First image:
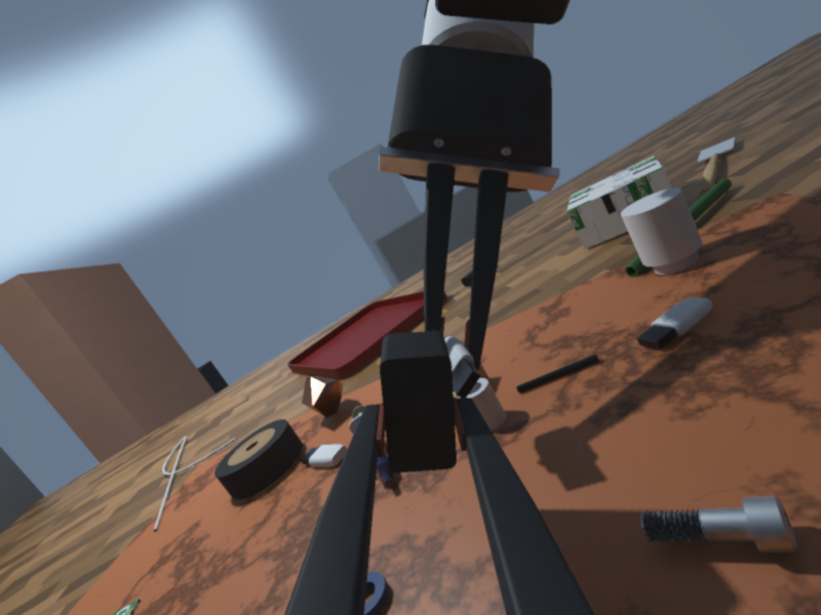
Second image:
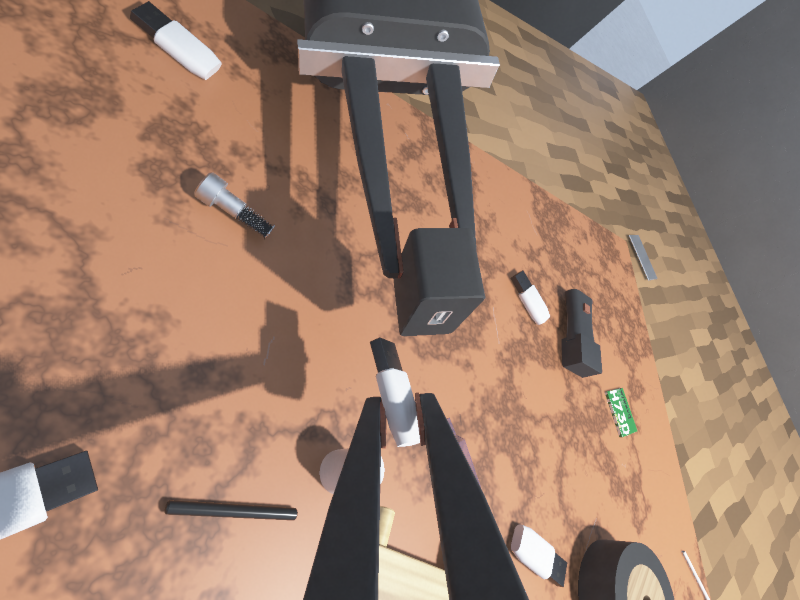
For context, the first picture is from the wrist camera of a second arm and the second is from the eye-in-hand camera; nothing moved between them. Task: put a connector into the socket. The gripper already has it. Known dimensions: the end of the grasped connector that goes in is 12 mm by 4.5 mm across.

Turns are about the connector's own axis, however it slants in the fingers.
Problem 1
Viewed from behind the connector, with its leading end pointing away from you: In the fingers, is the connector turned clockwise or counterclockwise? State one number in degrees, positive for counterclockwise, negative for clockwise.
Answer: 25
